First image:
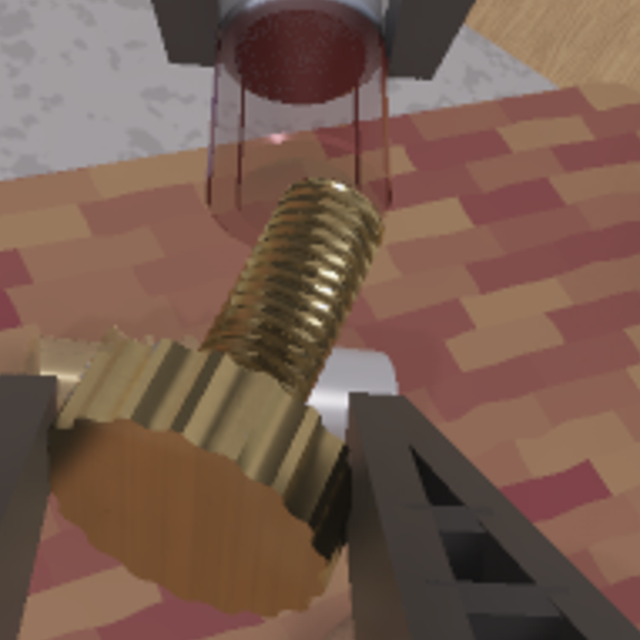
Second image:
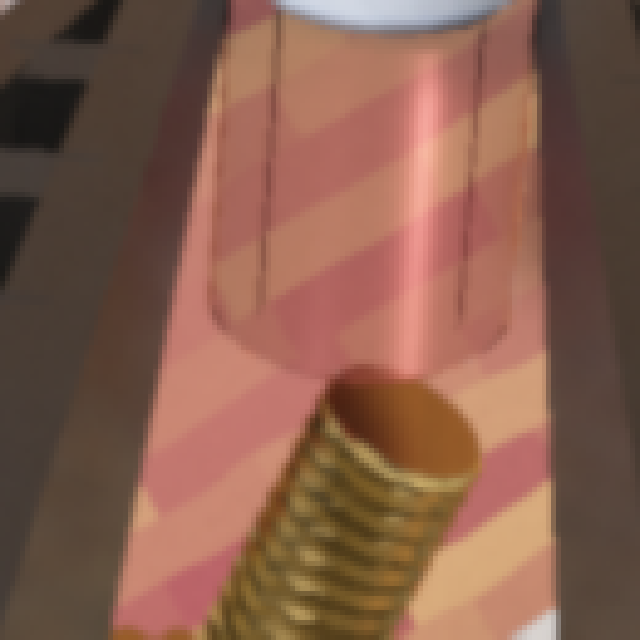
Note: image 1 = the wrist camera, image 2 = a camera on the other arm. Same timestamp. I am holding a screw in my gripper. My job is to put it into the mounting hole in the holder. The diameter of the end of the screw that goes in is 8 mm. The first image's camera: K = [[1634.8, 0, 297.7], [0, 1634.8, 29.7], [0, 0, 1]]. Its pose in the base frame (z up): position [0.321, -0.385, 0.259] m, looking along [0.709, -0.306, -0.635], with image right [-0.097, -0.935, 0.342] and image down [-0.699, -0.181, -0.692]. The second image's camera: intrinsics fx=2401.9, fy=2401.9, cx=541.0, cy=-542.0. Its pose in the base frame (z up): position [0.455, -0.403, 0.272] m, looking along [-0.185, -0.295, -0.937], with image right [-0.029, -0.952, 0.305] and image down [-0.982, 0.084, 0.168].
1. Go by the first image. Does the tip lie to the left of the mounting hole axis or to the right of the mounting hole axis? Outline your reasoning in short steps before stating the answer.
Tip at (334, 215), mounting hole at (298, 200)
Gap along the axis ≈ 3.7 mm
Pushed straight in, it lands at (334, 176)
Its miss has a component of 35.8 px to the right
Scale that way ≈ 13.71 px/mm
Offset = 35.8 / 13.71 = 2.6 mm
Answer: right

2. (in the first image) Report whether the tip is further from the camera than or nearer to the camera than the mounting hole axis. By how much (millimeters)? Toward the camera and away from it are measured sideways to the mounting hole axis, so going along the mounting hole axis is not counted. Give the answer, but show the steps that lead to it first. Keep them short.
The first image: tip at (334, 215), mounting hole at (298, 200)
The second image: tip at (406, 420), mounting hole at (360, 305)
Let g be the gap along the axis, d the offset away from the first image's camera, and s the offset to the right in the first image
s ≈ 2.6 mm
In the first image it looks 1.0 mm out along the axis: 0.75 g + 0.66 d - 0.01 s = 1.0
In the second image it looks 4.6 mm out along the axis: 0.88 g - 0.48 d + 0.04 s = 4.6
Solving: g = 3.7 mm, d = -2.6 mm
Answer: 2.6 mm nearer
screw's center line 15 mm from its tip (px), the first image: (251, 379)
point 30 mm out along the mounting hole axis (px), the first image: (292, 578)
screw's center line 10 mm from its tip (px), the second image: (310, 604)
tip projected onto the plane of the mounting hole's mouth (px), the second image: (412, 342)
